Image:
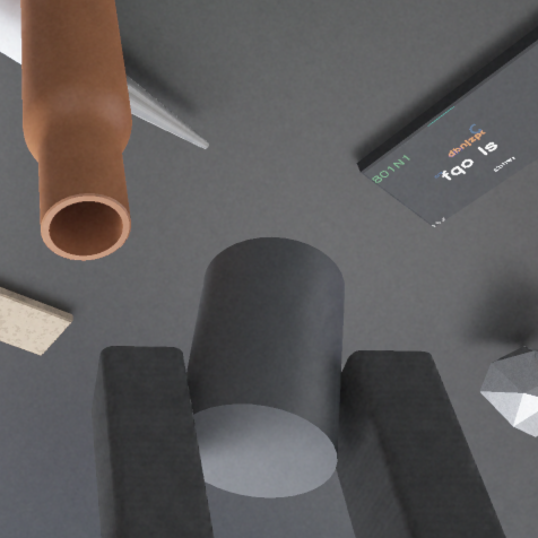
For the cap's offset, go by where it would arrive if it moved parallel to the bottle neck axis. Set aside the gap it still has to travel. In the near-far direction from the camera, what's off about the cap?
It's too far from the camera.
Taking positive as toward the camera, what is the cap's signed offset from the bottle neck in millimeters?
-10 mm
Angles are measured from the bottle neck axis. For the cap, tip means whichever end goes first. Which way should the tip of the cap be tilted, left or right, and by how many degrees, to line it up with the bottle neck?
Left, 15 degrees
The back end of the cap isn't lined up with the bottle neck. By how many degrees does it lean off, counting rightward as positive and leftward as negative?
-15°
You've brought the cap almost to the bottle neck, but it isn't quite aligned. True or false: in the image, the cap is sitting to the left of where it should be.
False
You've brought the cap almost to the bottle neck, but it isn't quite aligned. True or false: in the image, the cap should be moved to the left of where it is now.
True
